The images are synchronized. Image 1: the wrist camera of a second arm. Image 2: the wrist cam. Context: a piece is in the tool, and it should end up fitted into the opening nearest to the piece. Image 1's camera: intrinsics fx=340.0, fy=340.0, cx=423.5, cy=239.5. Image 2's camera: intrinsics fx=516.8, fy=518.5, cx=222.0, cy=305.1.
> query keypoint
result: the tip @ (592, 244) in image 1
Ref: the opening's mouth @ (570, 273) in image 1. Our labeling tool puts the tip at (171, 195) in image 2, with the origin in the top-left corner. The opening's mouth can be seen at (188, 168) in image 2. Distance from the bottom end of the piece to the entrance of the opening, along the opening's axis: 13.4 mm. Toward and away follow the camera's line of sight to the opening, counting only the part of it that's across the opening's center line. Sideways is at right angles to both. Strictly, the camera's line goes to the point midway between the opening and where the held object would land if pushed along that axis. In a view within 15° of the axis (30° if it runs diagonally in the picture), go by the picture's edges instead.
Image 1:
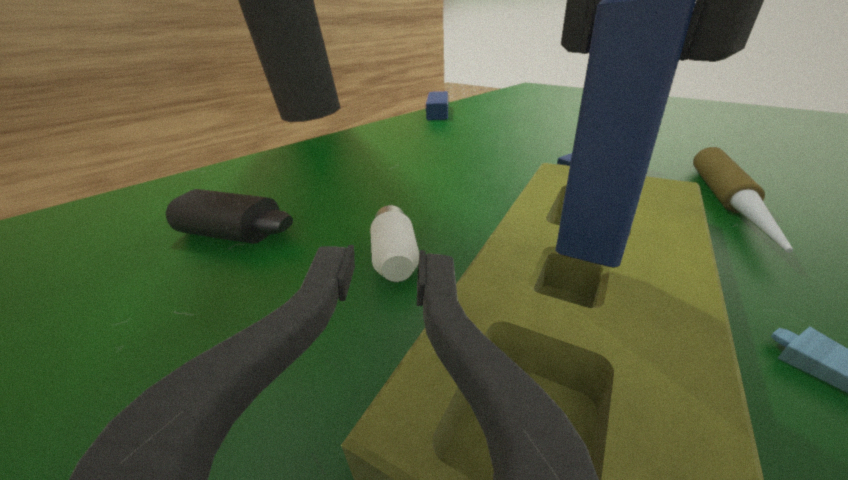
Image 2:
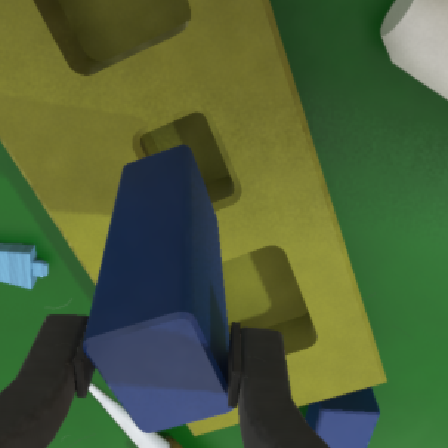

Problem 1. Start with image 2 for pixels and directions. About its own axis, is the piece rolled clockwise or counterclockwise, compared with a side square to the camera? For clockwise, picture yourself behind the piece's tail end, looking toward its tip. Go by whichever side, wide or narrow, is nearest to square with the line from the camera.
counterclockwise
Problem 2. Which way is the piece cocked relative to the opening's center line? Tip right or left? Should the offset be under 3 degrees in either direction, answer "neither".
left
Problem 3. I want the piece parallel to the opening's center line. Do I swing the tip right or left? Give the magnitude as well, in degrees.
right, 4 degrees
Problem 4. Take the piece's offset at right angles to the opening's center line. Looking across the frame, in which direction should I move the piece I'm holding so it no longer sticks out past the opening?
To the right.
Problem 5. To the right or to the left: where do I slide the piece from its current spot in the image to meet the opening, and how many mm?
To the right, 3.2 mm
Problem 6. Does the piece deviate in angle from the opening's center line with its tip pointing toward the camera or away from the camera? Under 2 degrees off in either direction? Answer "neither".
toward
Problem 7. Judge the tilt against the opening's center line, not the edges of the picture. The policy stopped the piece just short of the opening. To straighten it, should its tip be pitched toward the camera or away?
Its tip should be pitched away from the camera.
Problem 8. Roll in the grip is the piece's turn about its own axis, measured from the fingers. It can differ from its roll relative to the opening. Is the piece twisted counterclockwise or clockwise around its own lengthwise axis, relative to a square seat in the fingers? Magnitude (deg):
counterclockwise, 23 degrees
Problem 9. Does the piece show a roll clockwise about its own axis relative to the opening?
yes
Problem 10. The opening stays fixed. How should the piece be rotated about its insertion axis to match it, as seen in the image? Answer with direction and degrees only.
counterclockwise 4 degrees
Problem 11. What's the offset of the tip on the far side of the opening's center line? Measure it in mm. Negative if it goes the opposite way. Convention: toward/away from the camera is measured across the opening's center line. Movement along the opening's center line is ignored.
3.2
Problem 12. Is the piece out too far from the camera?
Yes
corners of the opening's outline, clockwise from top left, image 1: (550, 247), (605, 261), (596, 306), (532, 287)
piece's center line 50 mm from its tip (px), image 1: (630, 80)
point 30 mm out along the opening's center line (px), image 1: (588, 199)
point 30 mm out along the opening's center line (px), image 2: (181, 213)
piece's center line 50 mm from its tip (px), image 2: (166, 314)
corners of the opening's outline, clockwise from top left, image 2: (135, 139), (202, 110), (237, 196), (176, 219)
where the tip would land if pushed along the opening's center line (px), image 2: (175, 177)
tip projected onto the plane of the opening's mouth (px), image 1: (584, 275)
